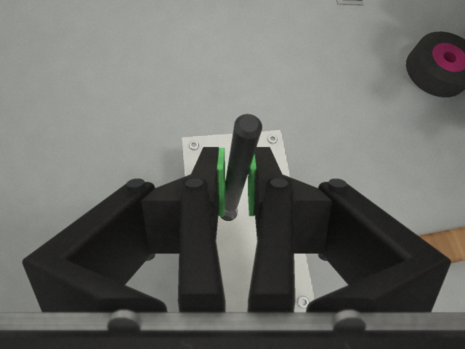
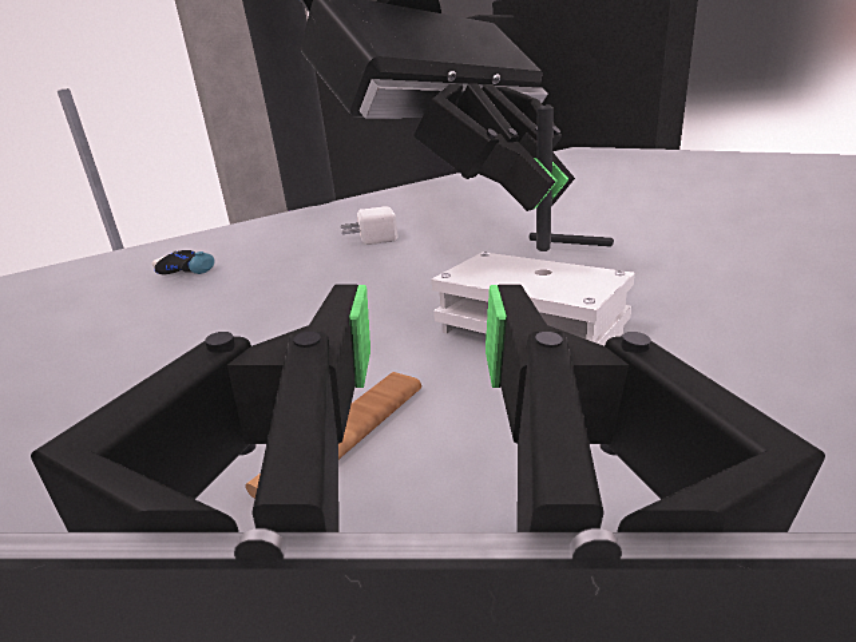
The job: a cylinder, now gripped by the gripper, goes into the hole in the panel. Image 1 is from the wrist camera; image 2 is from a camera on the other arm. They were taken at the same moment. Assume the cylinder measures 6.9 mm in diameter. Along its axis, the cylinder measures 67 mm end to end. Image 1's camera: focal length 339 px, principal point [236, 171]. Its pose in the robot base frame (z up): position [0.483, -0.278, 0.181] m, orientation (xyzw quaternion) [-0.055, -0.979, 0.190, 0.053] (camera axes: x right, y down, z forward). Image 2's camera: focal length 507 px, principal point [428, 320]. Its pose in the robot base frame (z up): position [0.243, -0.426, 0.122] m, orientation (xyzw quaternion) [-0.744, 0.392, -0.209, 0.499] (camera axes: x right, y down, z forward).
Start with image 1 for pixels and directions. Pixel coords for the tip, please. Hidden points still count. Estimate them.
[229, 204]
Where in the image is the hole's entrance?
[228, 211]
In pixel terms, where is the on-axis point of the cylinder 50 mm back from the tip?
[241, 153]
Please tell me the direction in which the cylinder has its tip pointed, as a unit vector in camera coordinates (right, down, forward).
[-0.09, 0.38, 0.92]
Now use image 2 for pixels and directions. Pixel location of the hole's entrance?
[543, 272]
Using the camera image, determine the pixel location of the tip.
[543, 250]
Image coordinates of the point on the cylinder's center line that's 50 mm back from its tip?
[544, 145]
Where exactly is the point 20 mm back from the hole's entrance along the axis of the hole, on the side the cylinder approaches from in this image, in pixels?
[543, 233]
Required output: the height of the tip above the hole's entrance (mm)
11.6 mm
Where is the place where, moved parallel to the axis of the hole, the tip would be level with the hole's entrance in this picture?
[543, 272]
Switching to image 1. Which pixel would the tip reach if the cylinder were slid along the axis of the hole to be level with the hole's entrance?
[228, 211]
